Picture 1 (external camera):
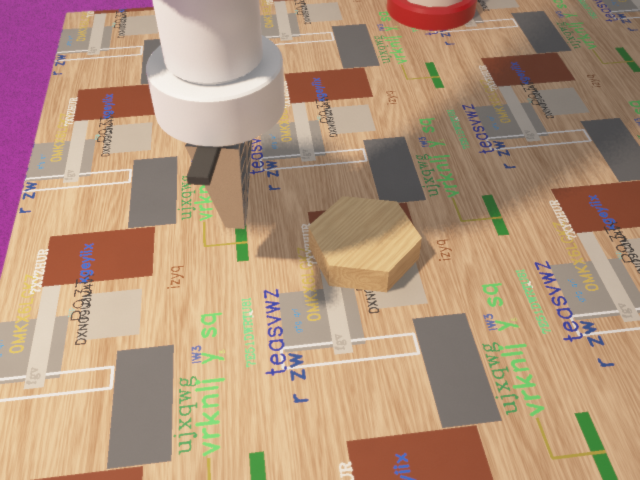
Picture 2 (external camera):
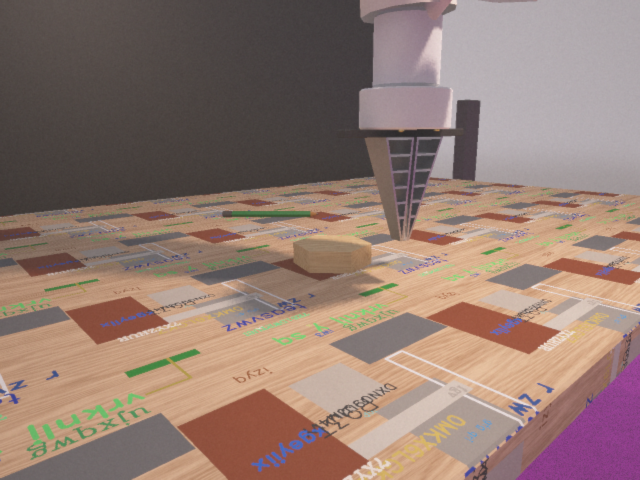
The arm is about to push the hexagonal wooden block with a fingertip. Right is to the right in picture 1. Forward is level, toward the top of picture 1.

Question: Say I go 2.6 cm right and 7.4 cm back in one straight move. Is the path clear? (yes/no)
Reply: yes
